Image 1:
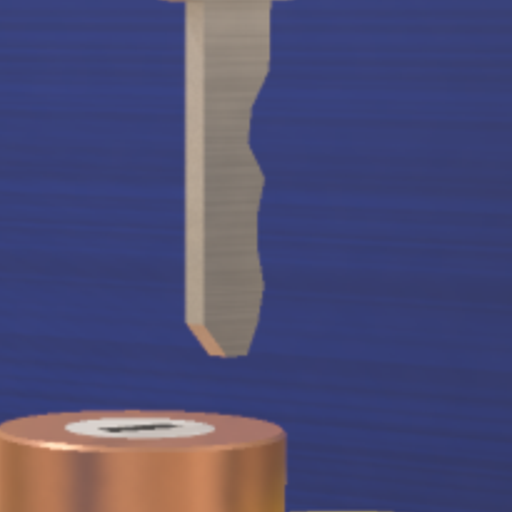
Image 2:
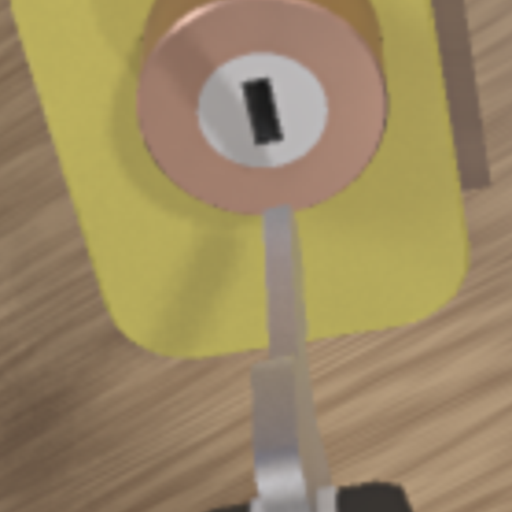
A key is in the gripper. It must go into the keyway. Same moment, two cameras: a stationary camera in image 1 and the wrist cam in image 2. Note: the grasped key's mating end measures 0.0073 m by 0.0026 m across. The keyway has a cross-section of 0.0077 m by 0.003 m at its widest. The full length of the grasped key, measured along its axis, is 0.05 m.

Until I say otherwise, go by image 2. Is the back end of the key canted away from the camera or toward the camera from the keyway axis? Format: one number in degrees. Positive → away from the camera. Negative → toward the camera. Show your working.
Tip at (282, 220)
30 mm back along its center line: (293, 405)
If it were straight, that would be at (285, 406)
The difference has a component of 1.0 px toward the camera
At about 8.64 px/mm, that's 1.0 / 8.64 = 0.1 mm
Its back end leans asin(0.1 / 30) = 0° that way
Answer: 0
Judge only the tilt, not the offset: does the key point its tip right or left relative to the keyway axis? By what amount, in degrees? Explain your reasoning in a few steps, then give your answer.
Tip at (282, 220)
30 mm back along its center line: (293, 405)
If it were straight, that would be at (285, 406)
The difference has a component of 8.1 px right
At about 11.1 px/mm, that's 8.1 / 11.1 = 0.7 mm
Its back end leans asin(0.7 / 30) = 1° that way, so its tip points left
Answer: 1° left
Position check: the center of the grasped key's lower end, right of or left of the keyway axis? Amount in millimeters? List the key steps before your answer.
Tip at (282, 220), keyway at (262, 111)
Gap along the axis ≈ 6.1 mm
Pushed straight in, it lands at (282, 188)
Its miss has a component of 19.5 px right
Scale that way ≈ 9.58 px/mm
Offset = 19.5 / 9.58 = 2.0 mm
Answer: 2.0 mm right
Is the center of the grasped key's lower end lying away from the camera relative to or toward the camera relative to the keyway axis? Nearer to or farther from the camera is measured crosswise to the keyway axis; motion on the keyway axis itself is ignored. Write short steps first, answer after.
Image 2: tip at (282, 220), keyway at (262, 111)
Image 1: tip at (228, 355), keyway at (139, 428)
Let g be the gap along the axis, d the offset away from image 2's camera, and s the offset to the right in image 2
s ≈ 2.0 mm
In image 2 it looks 11.0 mm out along the axis: 0.5 g + 0.86 d - 0.01 s = 11.0
In image 1 it looks 6.7 mm out along the axis: 0.99 g + 0.05 d + 0.12 s = 6.7
Solving: g = 6.1 mm, d = 9.3 mm
Answer: Away
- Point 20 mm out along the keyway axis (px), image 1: (142, 205)
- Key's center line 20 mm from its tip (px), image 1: (228, 133)
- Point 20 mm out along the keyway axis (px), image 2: (262, 220)
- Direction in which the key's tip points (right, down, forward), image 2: [-0.03, -0.61, 0.79]
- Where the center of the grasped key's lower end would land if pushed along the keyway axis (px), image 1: (227, 421)
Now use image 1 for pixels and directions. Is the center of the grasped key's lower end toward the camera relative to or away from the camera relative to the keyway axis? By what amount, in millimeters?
5.4 mm away
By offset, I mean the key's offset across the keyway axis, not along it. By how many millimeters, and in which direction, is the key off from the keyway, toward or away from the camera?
5.4 mm away from the camera
